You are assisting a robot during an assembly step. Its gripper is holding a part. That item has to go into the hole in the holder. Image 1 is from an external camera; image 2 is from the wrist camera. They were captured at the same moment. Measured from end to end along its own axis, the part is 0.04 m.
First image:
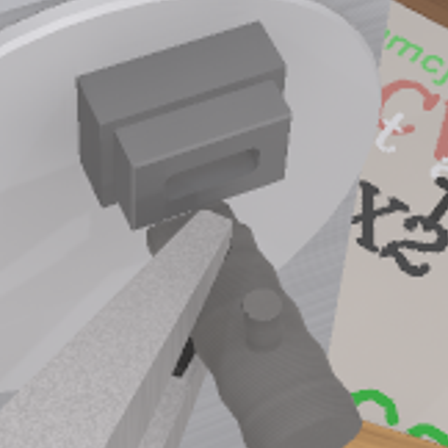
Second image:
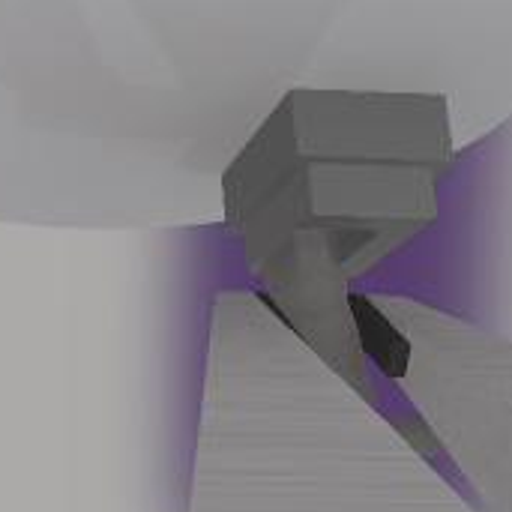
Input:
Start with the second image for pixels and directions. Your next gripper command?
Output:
Tilt the part's tail end 7° left and 3° towards the camera, pivoting on its tip. Move the part 5.5 mm right and 6.9 mm away from the camera. Then push it straight in.
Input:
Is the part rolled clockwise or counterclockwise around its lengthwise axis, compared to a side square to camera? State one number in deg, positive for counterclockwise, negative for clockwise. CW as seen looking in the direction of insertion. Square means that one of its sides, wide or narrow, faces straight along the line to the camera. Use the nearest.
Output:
-23
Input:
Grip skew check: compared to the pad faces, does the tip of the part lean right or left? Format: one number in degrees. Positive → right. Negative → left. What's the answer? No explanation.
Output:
-8
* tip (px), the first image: (186, 223)
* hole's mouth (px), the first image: (212, 174)
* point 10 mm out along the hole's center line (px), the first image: (242, 230)
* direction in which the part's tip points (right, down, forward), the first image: [-0.41, -0.59, 0.70]
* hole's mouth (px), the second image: (336, 248)
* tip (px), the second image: (290, 245)
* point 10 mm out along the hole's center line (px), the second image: (344, 322)
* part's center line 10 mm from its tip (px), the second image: (308, 321)
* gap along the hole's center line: 1.3 mm
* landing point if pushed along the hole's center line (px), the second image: (289, 235)
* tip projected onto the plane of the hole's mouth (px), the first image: (182, 215)
